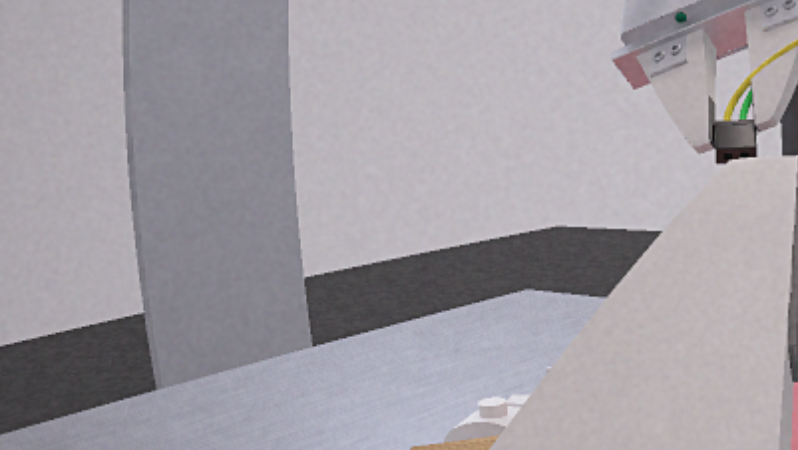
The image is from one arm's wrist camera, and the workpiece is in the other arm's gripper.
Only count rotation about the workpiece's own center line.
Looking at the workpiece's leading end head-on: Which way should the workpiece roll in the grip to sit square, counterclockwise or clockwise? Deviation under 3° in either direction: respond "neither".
Counterclockwise
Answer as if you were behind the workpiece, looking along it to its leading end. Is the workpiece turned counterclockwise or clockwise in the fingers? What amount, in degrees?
Counterclockwise, 26°
